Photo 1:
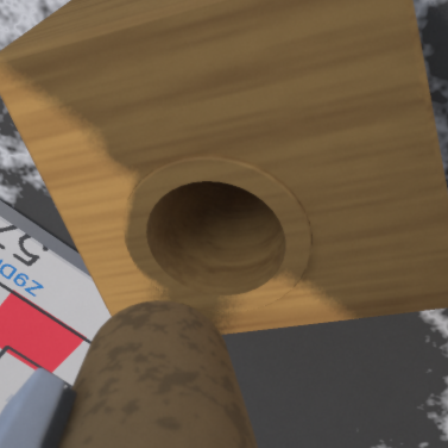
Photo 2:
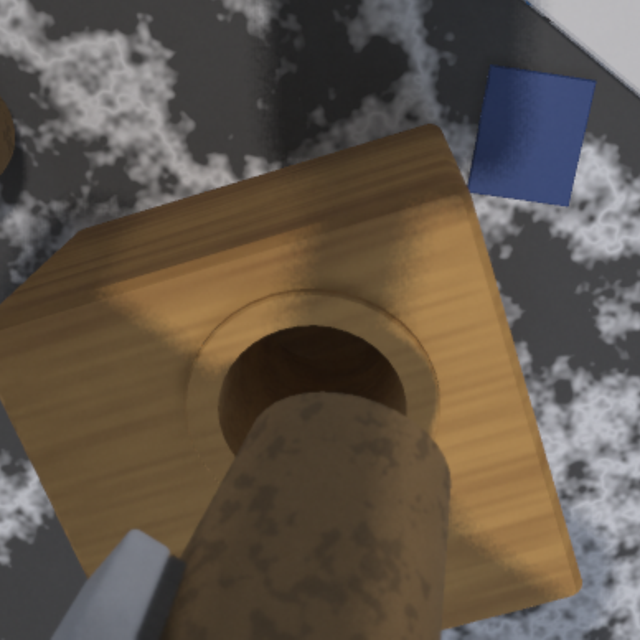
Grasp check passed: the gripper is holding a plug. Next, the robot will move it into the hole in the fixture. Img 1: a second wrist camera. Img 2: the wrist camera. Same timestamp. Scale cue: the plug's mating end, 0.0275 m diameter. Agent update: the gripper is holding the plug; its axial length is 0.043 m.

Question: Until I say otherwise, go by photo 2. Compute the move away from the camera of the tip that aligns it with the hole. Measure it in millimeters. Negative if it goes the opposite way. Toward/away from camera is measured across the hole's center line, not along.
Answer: 8.0
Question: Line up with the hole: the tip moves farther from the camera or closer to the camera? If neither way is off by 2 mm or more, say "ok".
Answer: Farther
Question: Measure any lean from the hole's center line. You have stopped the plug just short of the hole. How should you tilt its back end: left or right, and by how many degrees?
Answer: Right, 11°
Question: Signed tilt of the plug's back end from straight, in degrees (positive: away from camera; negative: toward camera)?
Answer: +19°
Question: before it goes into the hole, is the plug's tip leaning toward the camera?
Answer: yes
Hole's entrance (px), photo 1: (214, 241)
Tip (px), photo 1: (157, 367)
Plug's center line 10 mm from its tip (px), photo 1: (156, 405)
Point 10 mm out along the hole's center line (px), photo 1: (206, 275)
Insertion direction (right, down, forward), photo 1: [0.16, -0.45, 0.88]
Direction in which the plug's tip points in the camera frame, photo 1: [-0.07, -0.17, 0.98]
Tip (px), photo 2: (347, 466)
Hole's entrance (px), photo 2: (312, 411)
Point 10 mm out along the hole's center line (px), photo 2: (308, 450)
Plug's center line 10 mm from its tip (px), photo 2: (325, 543)
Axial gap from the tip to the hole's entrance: 25.1 mm
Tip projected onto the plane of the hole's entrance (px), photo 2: (351, 365)
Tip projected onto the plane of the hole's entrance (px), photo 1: (187, 268)
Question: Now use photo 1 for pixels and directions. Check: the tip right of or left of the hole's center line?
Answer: Left
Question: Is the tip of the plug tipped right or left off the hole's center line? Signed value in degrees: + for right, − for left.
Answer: -8
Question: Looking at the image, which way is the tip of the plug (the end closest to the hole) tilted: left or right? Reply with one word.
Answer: left
